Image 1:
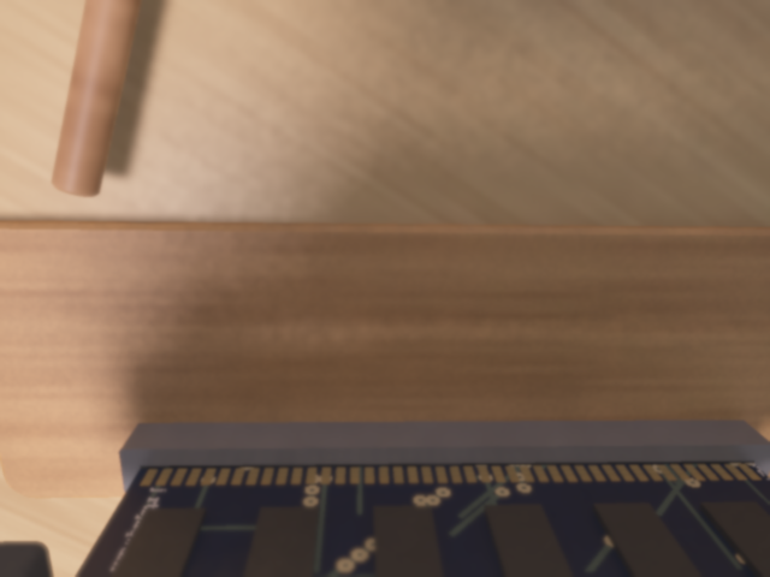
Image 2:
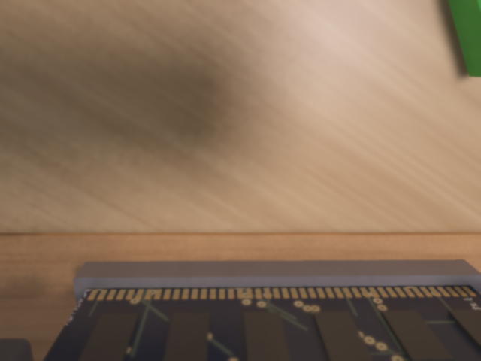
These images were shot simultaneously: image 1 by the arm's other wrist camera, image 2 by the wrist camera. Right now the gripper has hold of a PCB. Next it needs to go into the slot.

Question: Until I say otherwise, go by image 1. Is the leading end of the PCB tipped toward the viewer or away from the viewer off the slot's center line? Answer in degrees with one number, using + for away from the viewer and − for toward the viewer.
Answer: 0

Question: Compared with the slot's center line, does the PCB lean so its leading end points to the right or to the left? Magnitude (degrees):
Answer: 0 degrees
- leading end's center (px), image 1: (453, 469)
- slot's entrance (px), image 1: (453, 468)
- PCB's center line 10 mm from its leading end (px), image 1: (465, 516)
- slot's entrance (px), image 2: (282, 290)
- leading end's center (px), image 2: (283, 290)
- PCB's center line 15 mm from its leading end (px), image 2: (295, 336)
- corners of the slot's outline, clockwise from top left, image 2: (94, 288), (463, 285), (462, 292), (95, 295)
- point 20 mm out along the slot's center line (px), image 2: (299, 356)
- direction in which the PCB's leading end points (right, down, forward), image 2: [-0.04, -0.30, 0.95]
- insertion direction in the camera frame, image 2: [-0.04, -0.30, 0.95]
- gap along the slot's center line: 0.02 cm
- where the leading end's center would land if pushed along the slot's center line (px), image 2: (283, 289)
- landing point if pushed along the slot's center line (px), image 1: (453, 469)

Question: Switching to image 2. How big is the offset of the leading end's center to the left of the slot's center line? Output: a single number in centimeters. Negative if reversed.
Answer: -0.01

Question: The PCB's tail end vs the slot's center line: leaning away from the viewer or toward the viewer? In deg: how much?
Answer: 0 degrees

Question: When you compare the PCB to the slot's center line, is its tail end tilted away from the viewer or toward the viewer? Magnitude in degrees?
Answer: 0 degrees
